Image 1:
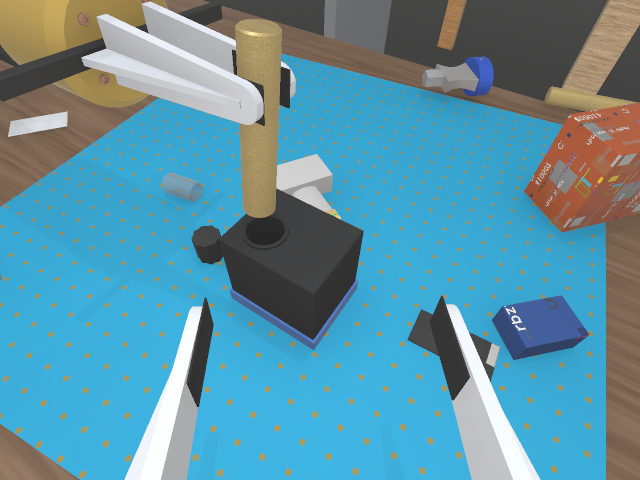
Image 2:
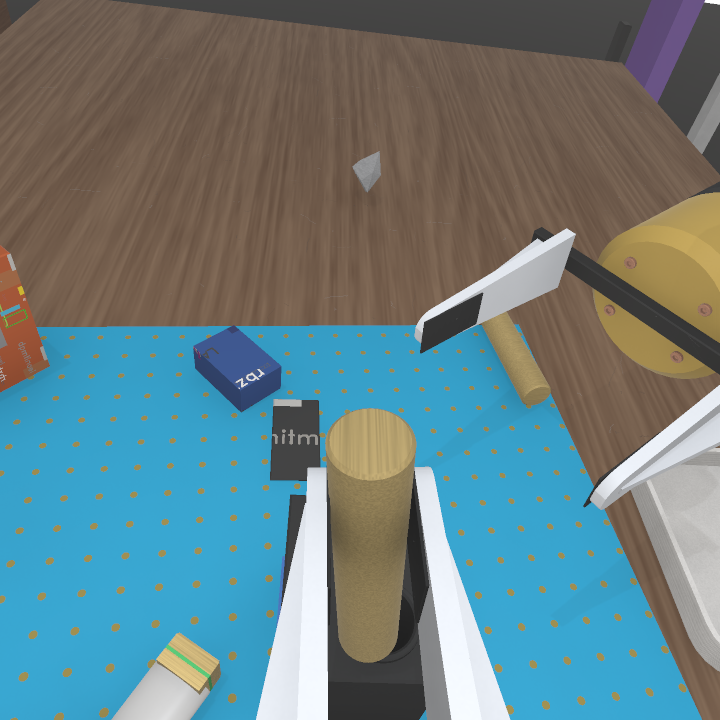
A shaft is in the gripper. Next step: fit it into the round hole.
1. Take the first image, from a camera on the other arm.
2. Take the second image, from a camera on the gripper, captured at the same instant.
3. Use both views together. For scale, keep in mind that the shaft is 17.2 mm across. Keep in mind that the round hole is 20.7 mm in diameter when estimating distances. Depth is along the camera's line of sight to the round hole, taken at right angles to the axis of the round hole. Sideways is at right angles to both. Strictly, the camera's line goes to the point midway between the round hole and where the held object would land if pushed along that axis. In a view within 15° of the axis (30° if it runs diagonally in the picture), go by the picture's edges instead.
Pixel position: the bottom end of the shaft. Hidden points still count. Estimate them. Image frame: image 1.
(259, 208)
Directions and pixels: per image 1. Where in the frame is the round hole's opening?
(265, 229)
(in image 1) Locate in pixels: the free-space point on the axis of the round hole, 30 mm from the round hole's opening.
(259, 187)
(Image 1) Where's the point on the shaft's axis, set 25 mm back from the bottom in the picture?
(259, 169)
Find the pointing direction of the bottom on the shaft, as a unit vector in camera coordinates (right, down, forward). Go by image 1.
[-0.11, 0.70, 0.71]
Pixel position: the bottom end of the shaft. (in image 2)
(367, 632)
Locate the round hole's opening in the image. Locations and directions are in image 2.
(381, 617)
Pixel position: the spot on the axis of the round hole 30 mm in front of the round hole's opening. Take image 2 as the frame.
(397, 573)
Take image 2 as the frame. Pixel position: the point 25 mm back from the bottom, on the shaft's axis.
(368, 593)
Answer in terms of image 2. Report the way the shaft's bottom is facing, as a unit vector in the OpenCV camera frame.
[0.00, 0.72, 0.69]
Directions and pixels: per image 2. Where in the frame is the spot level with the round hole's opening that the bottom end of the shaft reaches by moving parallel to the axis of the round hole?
(364, 641)
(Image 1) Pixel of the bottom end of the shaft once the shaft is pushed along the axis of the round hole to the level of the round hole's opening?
(260, 217)
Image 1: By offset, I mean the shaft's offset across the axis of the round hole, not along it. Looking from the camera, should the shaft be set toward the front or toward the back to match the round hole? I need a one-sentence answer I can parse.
It should be set toward the front.
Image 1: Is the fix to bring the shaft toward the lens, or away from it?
Toward the lens, 9.0 mm.
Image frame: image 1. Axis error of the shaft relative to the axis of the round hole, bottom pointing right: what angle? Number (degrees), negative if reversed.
-6
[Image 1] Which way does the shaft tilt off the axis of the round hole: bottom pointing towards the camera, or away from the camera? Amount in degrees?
4° towards
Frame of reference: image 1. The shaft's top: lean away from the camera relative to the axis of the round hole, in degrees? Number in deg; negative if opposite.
4
